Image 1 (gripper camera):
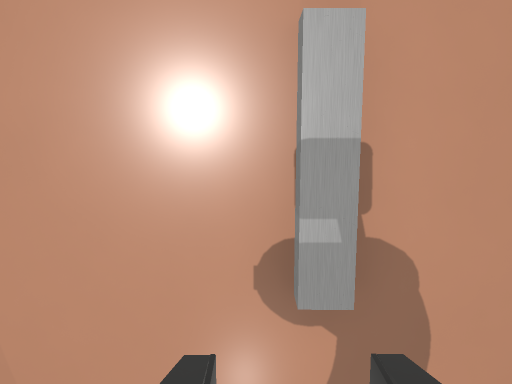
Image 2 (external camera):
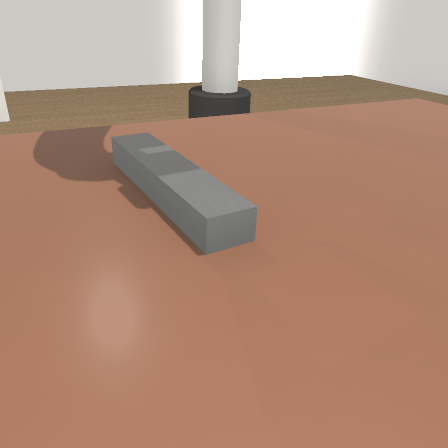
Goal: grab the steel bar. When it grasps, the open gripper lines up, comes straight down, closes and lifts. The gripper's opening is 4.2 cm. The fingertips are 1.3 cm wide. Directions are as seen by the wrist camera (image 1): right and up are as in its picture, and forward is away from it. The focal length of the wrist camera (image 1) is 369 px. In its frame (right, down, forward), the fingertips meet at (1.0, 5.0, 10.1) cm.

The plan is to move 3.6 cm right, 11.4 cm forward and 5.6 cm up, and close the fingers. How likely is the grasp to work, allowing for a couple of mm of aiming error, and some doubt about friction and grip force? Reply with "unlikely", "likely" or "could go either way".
could go either way

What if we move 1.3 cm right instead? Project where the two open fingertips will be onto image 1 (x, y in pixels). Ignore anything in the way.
(263, 374) and (415, 373)

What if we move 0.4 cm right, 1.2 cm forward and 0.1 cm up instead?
(232, 353) and (370, 352)

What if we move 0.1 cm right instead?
(220, 375) and (374, 374)
